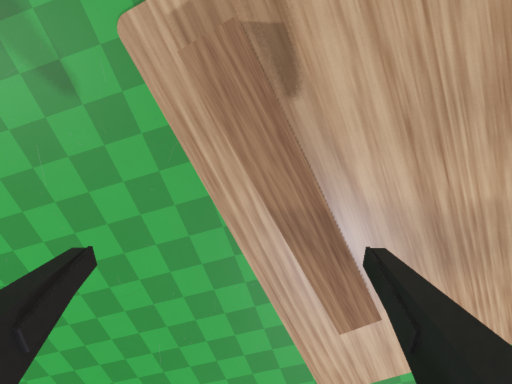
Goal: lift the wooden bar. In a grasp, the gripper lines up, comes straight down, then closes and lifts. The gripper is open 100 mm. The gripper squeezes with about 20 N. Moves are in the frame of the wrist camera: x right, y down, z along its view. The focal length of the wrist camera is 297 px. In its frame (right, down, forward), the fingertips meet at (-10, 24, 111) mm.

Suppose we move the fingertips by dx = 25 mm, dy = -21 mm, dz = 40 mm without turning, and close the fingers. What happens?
The fingers miss it, and close on air.

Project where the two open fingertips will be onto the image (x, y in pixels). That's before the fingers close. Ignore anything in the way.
(187, 197) and (385, 197)

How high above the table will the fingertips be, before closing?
24 mm

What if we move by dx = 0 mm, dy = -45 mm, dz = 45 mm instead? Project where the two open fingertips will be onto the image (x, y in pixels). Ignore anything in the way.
(142, 151) and (332, 152)

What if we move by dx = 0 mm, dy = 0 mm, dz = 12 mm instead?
(111, 249) and (353, 249)

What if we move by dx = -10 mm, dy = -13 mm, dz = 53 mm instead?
(130, 211) and (311, 211)

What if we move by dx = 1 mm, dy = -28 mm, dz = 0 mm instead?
(98, 179) and (366, 180)
